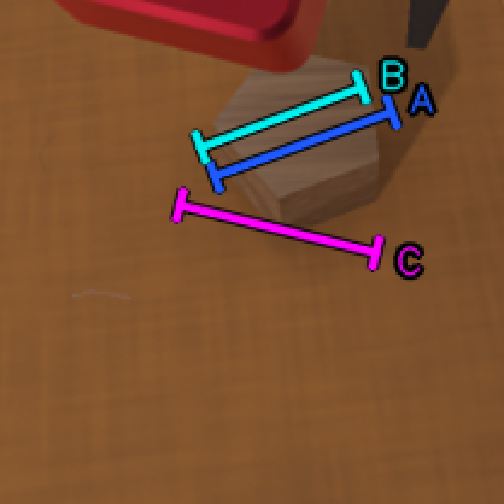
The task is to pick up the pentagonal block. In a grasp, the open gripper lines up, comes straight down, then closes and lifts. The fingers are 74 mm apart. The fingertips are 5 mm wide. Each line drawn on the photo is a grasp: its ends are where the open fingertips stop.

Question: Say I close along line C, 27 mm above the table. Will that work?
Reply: No.
